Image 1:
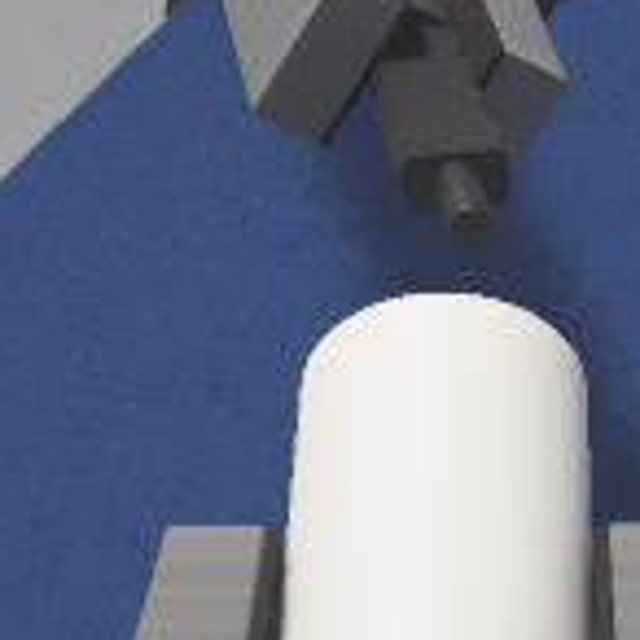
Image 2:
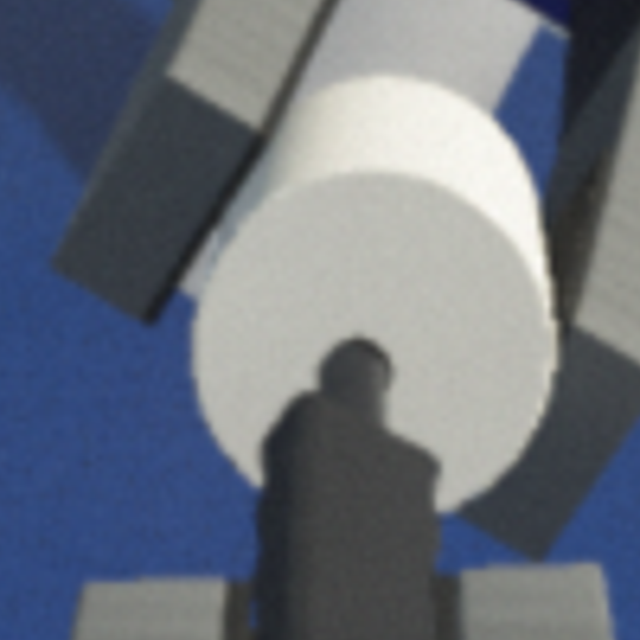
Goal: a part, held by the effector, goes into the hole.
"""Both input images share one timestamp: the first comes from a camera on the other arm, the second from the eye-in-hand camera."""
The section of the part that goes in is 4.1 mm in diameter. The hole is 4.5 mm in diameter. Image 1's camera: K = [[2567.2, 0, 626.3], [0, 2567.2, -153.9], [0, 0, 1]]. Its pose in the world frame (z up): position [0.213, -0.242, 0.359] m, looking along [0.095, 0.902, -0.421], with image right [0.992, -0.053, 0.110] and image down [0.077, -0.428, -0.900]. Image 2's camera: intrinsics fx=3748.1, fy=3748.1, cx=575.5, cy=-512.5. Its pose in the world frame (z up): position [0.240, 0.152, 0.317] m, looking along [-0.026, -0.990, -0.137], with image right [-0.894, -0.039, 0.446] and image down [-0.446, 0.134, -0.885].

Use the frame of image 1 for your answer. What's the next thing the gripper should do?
Swing the part's rear end 10 deg right and 16 deg toward the camera, pivoting on its tip. Move the part 0.18 cm left and 0.33 cm away from the camera. Then push it straight in.
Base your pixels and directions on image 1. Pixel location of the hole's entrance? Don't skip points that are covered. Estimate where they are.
(444,409)
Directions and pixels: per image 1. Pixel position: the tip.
(472,228)
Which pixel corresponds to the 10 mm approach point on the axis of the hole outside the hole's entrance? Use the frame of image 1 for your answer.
(447,319)
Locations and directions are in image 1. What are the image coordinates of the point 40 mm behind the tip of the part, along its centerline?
(407,44)
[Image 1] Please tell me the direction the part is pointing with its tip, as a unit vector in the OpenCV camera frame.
[0.22, 0.32, -0.92]
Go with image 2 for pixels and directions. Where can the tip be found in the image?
(351,374)
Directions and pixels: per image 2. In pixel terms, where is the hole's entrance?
(356,373)
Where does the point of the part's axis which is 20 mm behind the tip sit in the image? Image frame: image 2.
(347,573)
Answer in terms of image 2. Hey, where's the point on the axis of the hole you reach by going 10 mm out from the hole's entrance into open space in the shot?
(353,409)
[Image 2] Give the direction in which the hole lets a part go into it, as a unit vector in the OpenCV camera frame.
[-0.04, 0.02, 1.00]
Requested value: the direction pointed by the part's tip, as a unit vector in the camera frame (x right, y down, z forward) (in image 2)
[-0.05, -0.31, 0.95]
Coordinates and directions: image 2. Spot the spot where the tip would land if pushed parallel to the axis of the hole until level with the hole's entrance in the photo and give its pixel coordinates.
(357,313)
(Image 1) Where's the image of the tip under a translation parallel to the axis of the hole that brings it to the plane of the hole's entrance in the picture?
(468,380)
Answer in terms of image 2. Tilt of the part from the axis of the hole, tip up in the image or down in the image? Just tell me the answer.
up
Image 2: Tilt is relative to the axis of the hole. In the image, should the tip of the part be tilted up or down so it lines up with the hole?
down
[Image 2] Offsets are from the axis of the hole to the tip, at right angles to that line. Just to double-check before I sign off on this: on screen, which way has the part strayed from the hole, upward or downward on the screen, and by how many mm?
Upward, 3.8 mm
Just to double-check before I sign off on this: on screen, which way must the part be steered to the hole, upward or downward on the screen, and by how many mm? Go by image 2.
Downward, 3.8 mm
